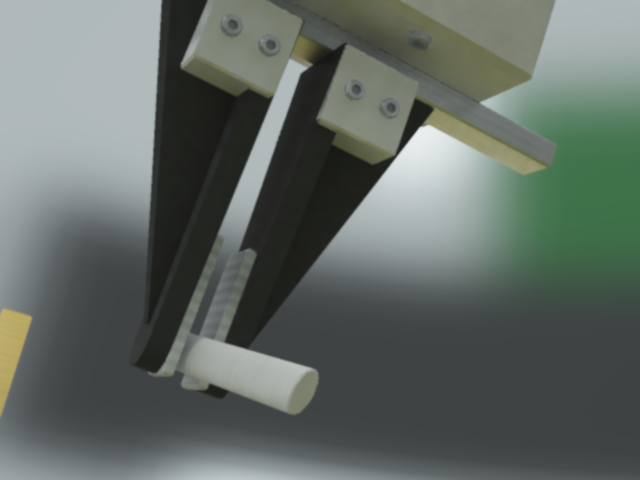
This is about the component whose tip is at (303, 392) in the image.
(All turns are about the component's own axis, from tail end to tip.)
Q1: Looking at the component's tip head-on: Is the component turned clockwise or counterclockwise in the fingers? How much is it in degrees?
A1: clockwise, 9°

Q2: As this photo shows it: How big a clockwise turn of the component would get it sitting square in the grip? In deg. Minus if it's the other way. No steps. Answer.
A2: -9

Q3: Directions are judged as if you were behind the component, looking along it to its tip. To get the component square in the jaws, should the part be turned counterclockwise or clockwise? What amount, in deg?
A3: clockwise, 9°

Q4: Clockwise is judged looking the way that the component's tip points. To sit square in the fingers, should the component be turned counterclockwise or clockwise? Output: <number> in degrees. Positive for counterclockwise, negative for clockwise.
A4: -9

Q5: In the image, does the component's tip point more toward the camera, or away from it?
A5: toward
